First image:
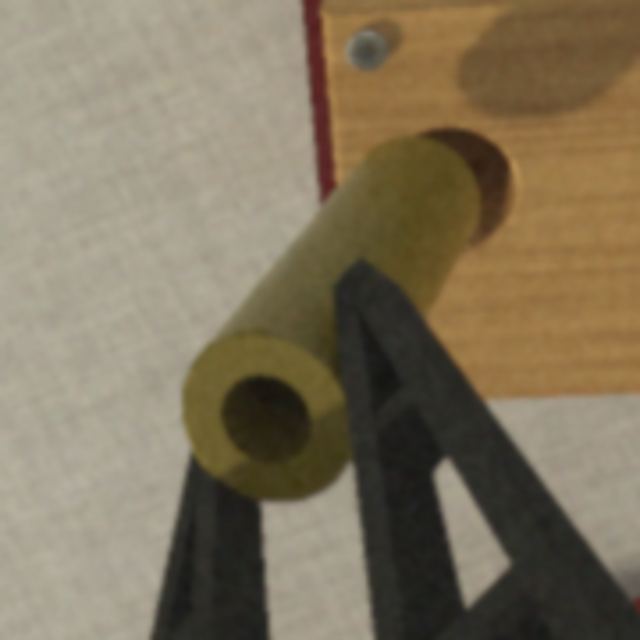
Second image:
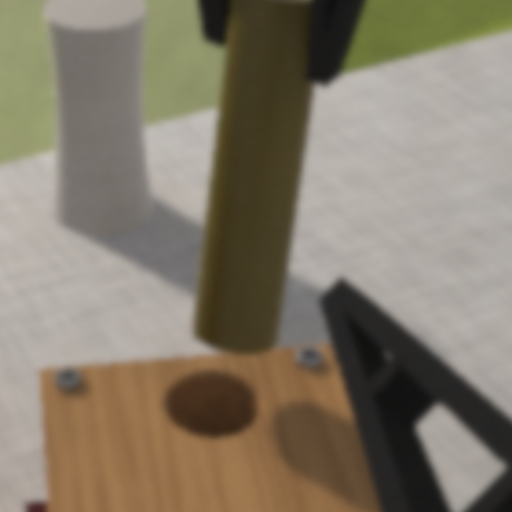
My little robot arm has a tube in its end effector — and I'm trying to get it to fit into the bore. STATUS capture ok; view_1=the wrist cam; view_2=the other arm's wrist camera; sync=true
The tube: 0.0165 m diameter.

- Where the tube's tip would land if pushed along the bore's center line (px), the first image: (411, 159)
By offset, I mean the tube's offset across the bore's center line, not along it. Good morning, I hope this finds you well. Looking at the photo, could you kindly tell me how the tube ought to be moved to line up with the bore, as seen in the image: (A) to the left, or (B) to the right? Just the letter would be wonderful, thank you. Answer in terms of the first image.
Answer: B
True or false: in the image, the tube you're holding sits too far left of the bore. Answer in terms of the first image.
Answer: True
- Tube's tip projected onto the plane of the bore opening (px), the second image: (233, 384)
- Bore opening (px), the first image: (449, 190)
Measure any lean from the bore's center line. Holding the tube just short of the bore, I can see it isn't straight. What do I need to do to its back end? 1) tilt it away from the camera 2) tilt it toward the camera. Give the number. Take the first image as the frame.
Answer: 1
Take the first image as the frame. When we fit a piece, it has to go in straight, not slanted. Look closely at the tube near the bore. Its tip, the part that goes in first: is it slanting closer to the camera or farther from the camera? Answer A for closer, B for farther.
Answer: B
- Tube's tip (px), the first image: (414, 199)
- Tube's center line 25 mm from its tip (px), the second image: (251, 209)
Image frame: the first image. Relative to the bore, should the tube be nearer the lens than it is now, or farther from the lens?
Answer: Farther
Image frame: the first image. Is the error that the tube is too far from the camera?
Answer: No
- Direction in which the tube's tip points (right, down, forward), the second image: [-0.10, 0.95, 0.29]
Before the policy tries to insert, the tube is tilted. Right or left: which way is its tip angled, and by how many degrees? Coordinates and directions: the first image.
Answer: Right, 13 degrees
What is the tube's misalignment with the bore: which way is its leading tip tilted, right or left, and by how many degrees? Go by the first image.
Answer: Right, 13 degrees
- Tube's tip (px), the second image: (234, 334)
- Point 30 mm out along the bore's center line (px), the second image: (215, 274)
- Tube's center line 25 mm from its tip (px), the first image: (369, 266)
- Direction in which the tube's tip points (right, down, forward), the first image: [0.31, -0.17, 0.93]
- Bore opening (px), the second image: (213, 402)
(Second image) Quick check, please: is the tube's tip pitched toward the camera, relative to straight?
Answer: Yes
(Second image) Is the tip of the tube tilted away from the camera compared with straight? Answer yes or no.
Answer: no
